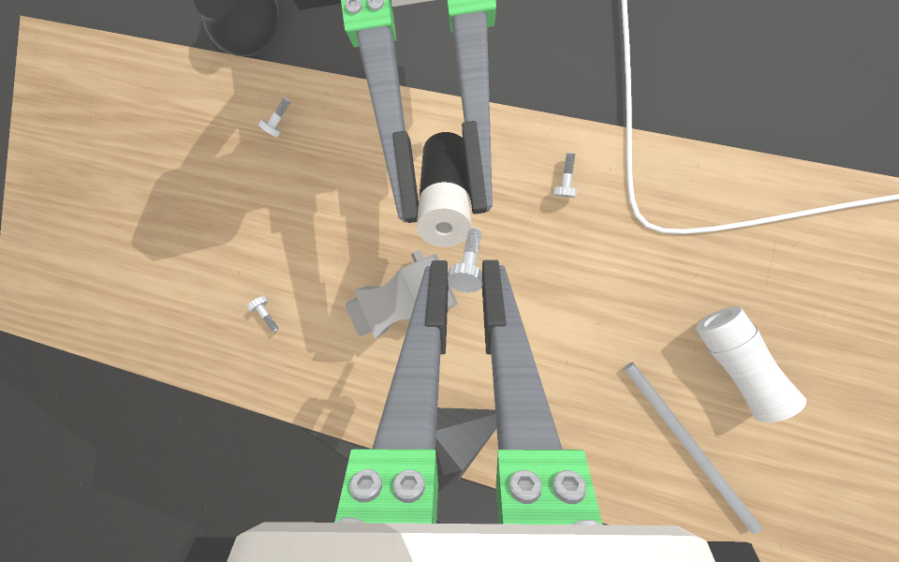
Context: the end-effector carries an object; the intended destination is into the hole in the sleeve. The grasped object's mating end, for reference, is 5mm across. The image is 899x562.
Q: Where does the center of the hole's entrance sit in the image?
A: (443, 228)
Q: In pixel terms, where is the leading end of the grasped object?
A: (475, 232)
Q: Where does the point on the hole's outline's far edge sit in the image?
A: (444, 234)
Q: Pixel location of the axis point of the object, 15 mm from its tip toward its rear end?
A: (468, 265)
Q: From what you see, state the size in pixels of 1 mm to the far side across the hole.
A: 2.0
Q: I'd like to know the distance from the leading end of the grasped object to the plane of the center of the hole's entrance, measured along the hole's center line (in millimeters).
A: 2.0
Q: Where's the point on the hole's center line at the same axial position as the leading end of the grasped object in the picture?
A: (443, 232)
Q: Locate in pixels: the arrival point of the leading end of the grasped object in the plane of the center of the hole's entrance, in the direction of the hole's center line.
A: (475, 228)
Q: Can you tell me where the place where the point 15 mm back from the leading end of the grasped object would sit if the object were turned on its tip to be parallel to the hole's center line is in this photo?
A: (476, 264)
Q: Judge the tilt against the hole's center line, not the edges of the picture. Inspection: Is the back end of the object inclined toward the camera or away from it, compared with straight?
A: The back end is inclined 5° away from the camera.
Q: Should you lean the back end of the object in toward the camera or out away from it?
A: toward
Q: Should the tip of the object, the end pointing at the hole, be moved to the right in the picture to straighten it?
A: No
